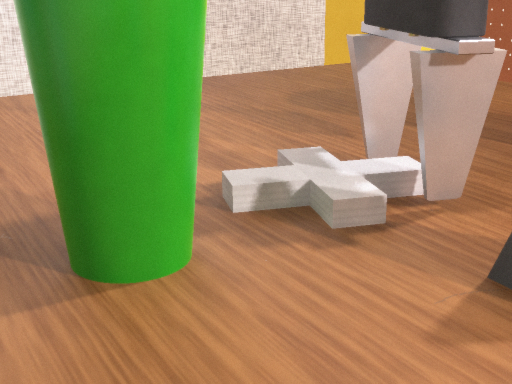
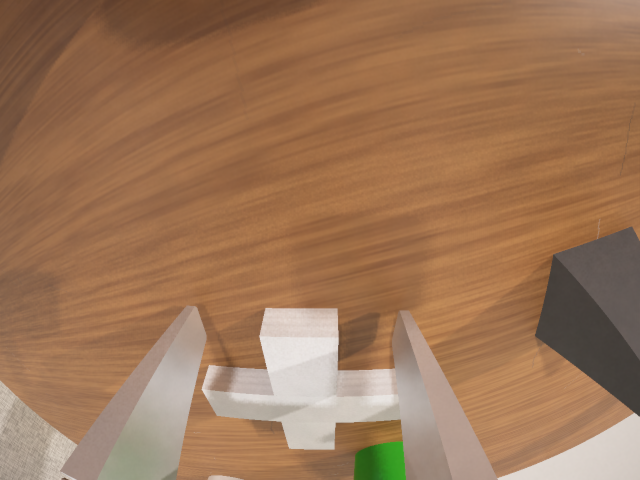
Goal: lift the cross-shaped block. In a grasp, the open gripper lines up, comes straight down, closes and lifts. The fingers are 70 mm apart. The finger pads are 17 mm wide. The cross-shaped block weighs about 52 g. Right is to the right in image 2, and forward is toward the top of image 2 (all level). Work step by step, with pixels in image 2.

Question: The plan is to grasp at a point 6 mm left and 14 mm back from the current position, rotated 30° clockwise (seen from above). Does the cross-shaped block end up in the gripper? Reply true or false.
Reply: Open fingertips: (197, 313) and (358, 375)
Their height above the table: 5 mm
Way in: a finger hits the cross-shaped block at (362, 394).
Answer: false
